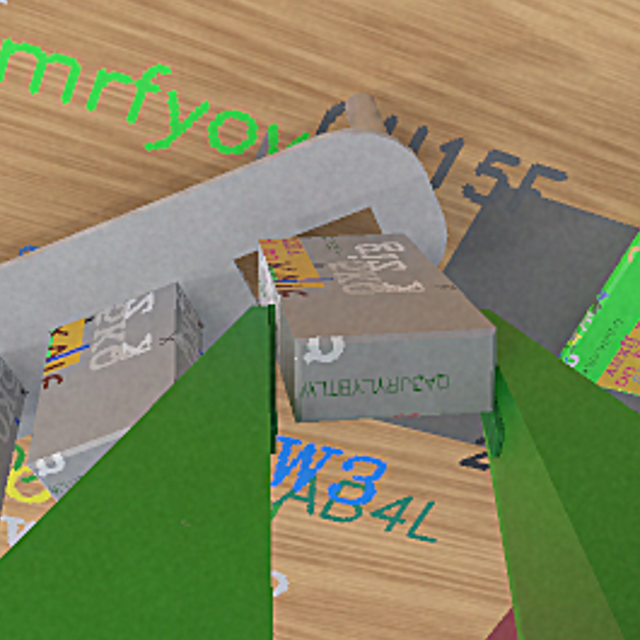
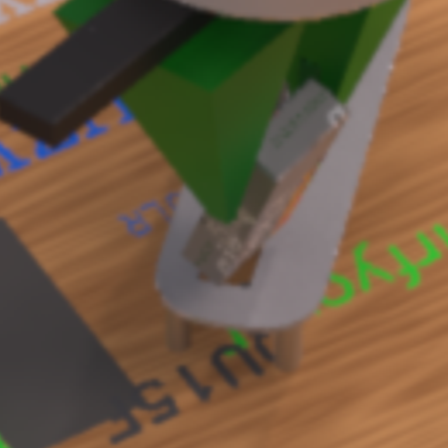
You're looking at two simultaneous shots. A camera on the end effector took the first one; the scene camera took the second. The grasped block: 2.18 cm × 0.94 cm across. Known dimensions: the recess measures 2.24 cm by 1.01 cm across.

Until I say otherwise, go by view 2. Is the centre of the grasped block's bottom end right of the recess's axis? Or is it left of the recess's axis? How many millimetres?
0.5 mm left

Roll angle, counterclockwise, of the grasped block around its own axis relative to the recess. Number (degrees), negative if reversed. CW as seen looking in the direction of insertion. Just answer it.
-23.9

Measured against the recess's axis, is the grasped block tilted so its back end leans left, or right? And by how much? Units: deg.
15.2 degrees right

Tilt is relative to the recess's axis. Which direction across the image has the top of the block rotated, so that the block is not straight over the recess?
Right

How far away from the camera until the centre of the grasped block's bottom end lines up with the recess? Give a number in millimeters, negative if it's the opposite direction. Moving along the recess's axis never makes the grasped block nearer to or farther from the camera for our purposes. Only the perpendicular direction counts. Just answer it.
2.4

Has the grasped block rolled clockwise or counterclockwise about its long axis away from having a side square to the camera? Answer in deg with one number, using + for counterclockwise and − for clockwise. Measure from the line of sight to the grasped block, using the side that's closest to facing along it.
-13.8

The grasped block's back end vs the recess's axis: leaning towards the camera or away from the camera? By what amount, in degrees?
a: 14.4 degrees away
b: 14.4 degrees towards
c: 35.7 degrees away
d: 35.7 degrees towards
b

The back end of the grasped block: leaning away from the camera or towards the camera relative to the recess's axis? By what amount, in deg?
14.4 degrees towards

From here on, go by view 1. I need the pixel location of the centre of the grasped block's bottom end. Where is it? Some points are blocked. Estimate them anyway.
[330, 266]

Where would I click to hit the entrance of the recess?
[313, 257]

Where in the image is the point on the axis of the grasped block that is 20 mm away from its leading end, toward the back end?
[357, 311]

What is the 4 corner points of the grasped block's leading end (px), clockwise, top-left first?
[261, 242], [398, 236], [398, 289], [262, 296]

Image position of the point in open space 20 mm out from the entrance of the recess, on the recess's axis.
[330, 348]

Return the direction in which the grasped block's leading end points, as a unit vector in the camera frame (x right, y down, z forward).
[-0.08, -0.14, 0.99]

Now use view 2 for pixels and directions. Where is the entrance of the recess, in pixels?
[237, 241]

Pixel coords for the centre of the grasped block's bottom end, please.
[234, 237]

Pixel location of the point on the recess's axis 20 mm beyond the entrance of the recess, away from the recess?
[237, 166]

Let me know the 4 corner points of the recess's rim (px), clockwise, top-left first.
[225, 194], [276, 203], [249, 288], [197, 279]

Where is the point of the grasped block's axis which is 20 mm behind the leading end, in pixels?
[263, 185]

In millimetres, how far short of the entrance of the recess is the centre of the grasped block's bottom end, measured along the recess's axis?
3.6 mm

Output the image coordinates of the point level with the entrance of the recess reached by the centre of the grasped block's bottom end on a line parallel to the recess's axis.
[234, 250]

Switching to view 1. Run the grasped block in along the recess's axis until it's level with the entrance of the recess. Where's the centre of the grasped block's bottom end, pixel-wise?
[327, 251]

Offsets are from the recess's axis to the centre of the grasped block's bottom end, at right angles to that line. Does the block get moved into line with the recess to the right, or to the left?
left

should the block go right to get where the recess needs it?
no
